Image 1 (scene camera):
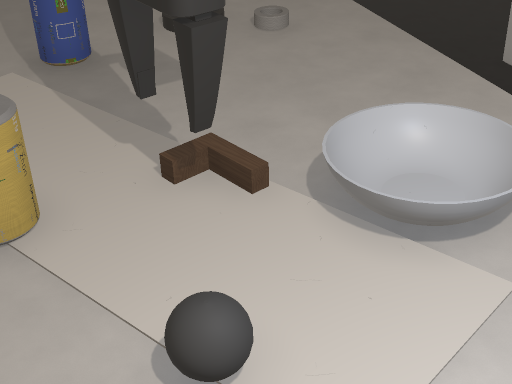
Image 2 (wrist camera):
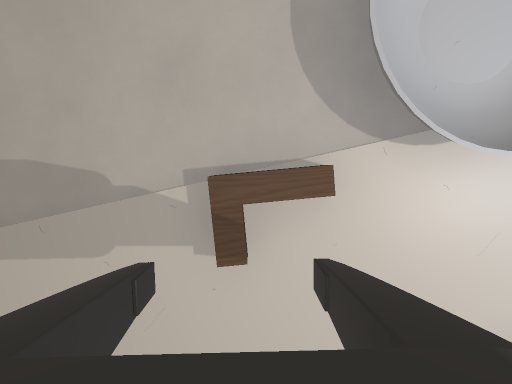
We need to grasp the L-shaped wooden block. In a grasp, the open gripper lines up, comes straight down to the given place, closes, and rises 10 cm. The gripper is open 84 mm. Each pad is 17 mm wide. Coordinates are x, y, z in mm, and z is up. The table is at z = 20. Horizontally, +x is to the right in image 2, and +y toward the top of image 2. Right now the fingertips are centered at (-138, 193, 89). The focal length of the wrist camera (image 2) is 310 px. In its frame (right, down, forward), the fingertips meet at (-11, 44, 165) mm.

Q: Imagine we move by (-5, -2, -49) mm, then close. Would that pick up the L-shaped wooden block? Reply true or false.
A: true

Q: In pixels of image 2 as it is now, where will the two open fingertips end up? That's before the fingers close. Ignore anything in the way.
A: (169, 254) and (291, 252)

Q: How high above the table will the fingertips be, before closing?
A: 20 mm

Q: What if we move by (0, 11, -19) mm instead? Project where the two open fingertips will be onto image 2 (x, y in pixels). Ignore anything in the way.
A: (164, 247) and (307, 244)

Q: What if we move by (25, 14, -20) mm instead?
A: (206, 241) and (348, 239)

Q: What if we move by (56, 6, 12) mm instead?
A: (261, 274) and (429, 270)

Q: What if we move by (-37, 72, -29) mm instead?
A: (105, 143) and (245, 140)
